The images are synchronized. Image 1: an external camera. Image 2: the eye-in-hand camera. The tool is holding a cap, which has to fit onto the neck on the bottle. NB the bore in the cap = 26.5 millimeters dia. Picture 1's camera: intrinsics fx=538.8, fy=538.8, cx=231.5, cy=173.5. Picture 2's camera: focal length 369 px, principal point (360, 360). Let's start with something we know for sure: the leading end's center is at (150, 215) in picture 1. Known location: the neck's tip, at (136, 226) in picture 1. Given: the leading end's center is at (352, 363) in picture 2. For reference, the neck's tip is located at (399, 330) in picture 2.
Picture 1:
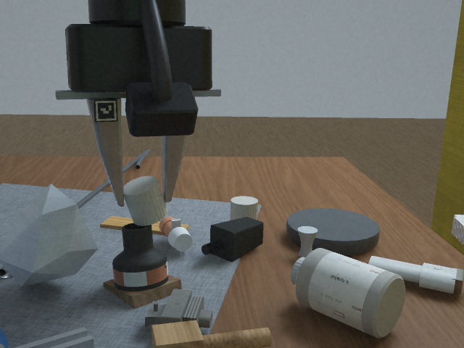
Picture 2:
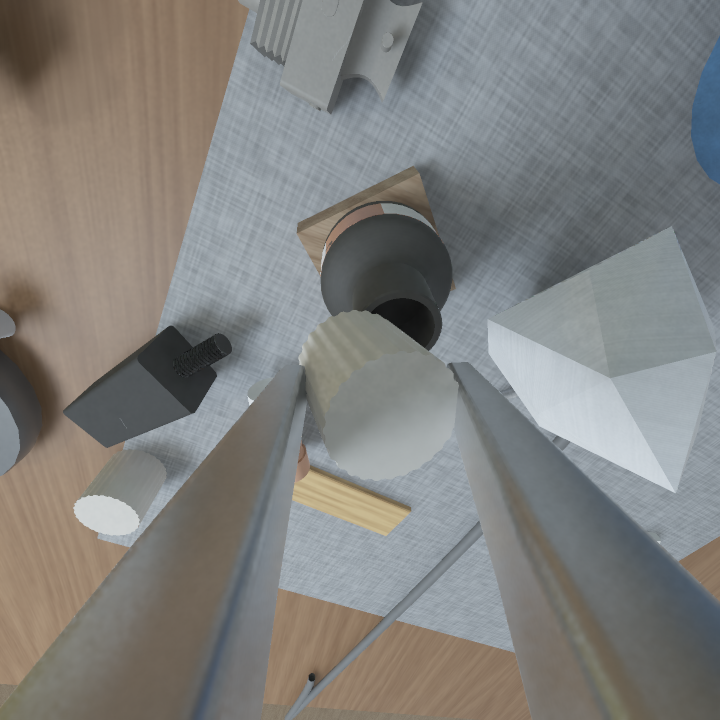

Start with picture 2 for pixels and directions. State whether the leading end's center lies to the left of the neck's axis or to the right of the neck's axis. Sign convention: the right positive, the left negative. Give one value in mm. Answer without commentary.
-14.2

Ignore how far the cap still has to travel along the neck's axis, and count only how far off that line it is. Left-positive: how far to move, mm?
-14.2 mm
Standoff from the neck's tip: 5.6 mm
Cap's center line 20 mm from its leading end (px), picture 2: (378, 397)
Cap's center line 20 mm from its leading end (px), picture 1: (143, 195)

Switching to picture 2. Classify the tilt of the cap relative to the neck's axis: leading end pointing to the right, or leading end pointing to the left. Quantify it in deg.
17° left

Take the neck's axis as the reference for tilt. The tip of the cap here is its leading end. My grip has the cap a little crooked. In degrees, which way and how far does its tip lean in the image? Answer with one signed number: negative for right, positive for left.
17°

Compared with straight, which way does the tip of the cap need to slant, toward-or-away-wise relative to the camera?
Toward the camera
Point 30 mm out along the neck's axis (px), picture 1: (133, 190)
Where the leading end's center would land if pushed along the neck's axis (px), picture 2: (351, 352)
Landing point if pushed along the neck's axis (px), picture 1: (151, 221)

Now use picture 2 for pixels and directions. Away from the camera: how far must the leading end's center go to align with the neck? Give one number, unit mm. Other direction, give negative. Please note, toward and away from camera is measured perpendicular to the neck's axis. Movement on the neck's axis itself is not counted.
-4.7

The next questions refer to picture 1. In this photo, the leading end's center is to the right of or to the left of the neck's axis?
Right

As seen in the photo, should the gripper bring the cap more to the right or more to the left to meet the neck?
It should bring it more to the left.
